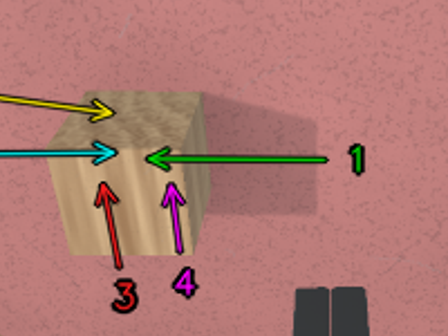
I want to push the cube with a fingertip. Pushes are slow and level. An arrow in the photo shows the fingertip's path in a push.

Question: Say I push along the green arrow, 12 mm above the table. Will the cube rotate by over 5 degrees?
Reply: No.

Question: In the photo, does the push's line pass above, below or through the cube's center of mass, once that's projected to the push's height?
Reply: Through it

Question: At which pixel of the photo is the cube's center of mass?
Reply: [138, 170]

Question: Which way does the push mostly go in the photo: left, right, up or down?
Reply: left

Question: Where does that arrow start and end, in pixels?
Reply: From [324, 159] to [149, 158]
